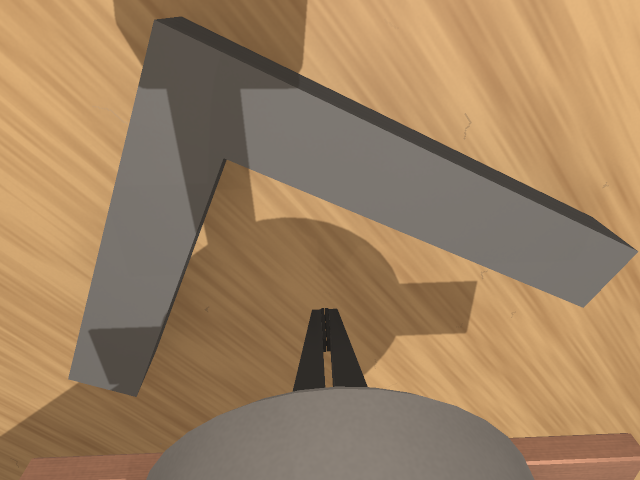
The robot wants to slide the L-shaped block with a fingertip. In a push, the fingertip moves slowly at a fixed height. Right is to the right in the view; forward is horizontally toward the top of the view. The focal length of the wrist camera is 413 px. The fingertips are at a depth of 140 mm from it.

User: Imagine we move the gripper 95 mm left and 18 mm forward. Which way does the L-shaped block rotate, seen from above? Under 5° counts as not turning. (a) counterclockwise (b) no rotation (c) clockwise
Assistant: c
